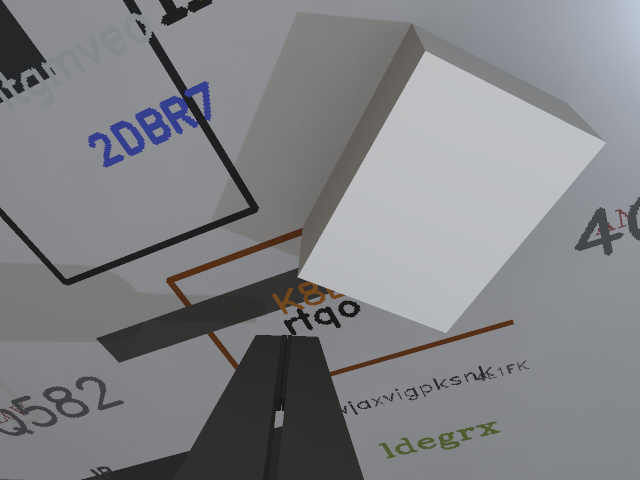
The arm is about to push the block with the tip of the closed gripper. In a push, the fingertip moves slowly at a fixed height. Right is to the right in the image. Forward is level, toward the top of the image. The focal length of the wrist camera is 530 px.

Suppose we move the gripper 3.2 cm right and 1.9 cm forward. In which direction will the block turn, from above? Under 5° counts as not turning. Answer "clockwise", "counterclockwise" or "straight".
counterclockwise

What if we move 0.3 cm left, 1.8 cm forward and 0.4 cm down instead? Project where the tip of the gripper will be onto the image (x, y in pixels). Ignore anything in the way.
(272, 278)
